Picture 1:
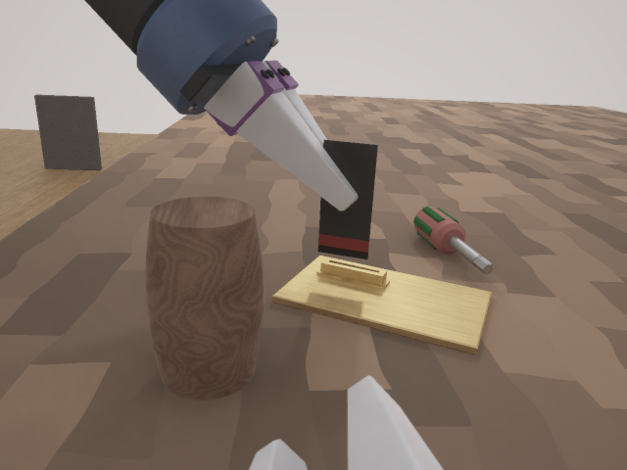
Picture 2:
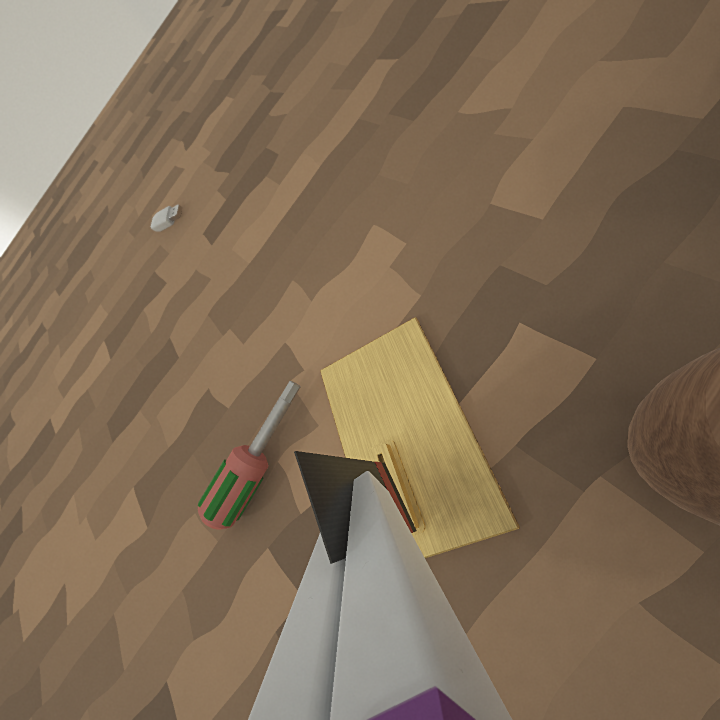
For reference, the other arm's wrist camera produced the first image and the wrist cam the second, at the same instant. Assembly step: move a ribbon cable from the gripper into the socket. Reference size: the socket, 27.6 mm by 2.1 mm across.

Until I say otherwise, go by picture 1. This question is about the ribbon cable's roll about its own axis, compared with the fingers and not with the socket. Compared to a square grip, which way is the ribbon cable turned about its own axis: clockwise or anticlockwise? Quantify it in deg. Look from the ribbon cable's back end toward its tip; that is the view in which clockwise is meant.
clockwise, 4°

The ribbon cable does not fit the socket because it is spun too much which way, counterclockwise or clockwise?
counterclockwise

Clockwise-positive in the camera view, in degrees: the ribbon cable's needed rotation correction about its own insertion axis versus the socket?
7°

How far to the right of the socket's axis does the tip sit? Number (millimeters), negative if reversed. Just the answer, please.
-6.2

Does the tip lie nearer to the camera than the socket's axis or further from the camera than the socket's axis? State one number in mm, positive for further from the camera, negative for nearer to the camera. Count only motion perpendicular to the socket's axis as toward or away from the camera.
-3.1

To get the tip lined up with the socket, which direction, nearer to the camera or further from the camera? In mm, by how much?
further, 3.1 mm

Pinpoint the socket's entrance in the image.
[353, 266]

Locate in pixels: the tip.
[342, 255]

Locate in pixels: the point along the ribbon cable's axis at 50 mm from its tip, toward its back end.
[349, 159]

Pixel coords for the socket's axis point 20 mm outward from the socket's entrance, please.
[356, 230]

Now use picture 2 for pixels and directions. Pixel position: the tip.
[399, 495]

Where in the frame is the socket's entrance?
[390, 487]

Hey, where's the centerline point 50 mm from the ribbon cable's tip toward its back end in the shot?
[330, 501]

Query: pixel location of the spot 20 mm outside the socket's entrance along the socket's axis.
[369, 487]

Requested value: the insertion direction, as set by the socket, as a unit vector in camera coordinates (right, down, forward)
[0.46, 0.30, 0.83]

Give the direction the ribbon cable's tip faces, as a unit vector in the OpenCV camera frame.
[0.46, 0.30, 0.83]

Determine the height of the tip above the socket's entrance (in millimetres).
7.0 mm

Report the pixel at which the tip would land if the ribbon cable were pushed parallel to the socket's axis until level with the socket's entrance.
[405, 495]

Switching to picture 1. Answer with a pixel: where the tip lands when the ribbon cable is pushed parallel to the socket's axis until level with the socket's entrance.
[341, 267]

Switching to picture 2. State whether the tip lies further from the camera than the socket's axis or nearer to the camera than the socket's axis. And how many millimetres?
nearer, 6.1 mm

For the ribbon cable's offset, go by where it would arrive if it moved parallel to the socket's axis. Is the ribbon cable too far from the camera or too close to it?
Too close to the camera, by 6.1 mm.
